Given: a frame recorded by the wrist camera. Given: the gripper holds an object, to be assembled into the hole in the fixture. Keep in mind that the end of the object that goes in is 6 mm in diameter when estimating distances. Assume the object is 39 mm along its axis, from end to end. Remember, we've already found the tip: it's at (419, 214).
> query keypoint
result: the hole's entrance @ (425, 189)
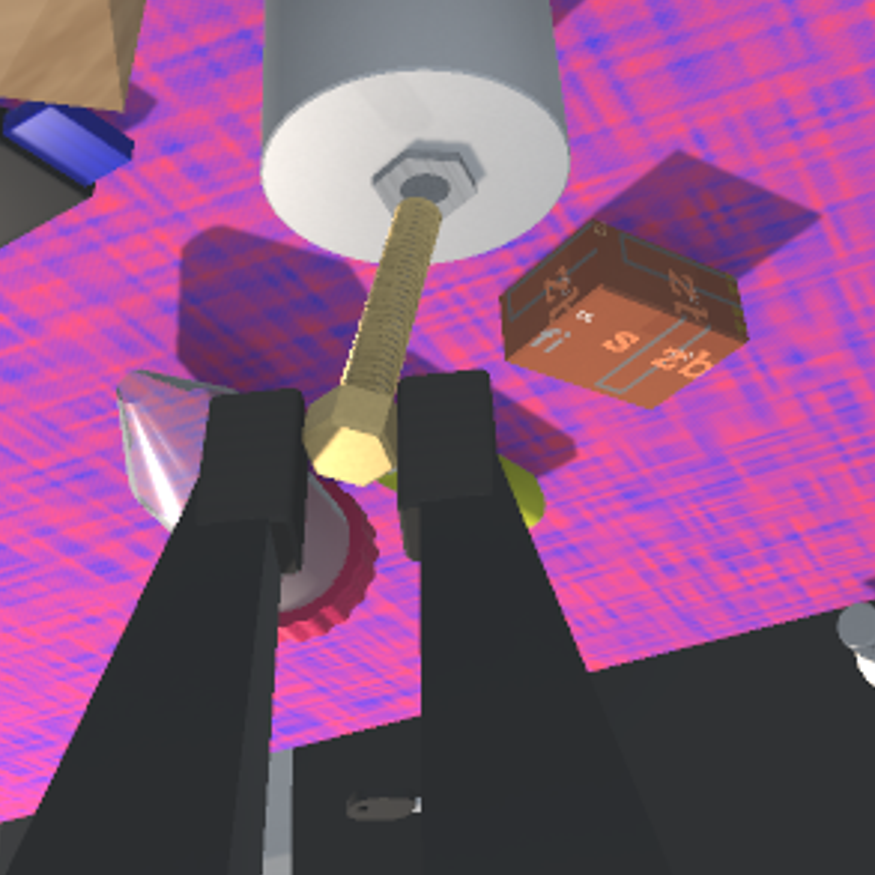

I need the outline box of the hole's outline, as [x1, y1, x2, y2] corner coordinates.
[400, 173, 450, 205]
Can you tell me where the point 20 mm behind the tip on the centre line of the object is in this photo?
(386, 326)
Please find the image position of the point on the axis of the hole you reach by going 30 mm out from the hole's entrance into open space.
(437, 385)
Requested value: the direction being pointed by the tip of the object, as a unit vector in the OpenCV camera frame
[0.12, -0.61, 0.78]
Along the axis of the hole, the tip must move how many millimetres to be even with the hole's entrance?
10.3 mm
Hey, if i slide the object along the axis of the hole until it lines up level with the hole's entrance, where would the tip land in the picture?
(415, 150)
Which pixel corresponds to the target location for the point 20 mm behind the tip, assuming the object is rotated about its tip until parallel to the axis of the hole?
(426, 351)
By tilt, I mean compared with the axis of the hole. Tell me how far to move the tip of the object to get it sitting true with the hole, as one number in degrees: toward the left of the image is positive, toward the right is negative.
13°
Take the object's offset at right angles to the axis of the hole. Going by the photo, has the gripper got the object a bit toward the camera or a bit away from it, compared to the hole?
A bit toward the camera, 8.1 mm.
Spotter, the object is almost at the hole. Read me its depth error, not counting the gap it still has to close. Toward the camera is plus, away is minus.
+8.1 mm
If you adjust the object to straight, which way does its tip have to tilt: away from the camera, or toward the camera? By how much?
Toward the camera, 13 degrees
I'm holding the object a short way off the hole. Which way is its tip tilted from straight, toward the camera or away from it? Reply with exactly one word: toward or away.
away
